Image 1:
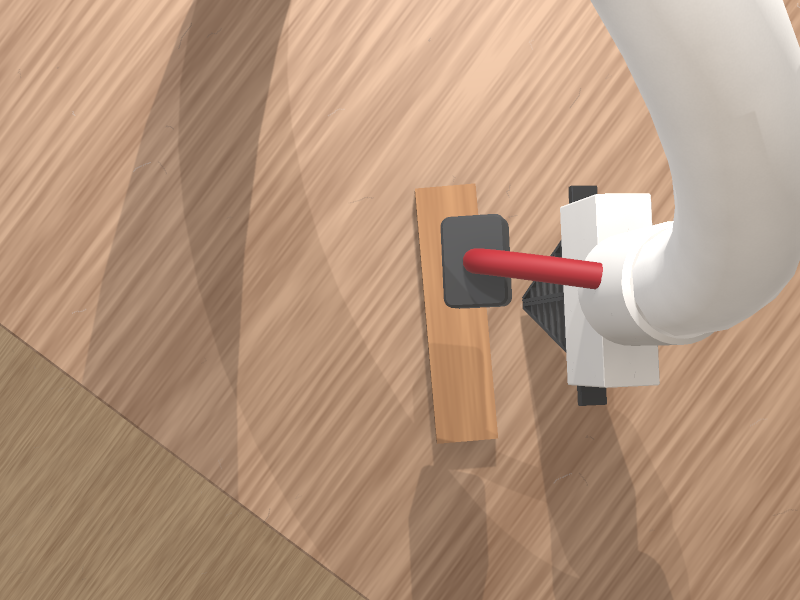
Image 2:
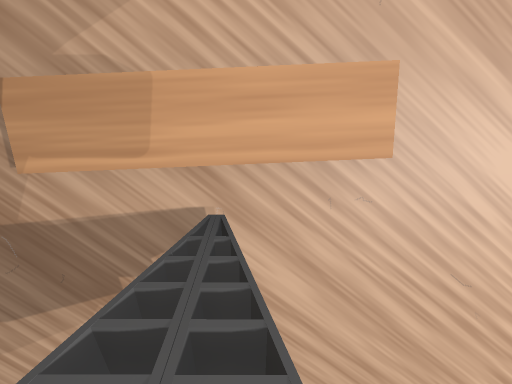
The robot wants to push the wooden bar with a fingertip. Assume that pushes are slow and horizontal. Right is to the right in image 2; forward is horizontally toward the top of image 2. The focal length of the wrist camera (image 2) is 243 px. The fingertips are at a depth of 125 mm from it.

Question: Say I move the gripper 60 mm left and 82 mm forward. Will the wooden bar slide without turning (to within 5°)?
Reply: No.
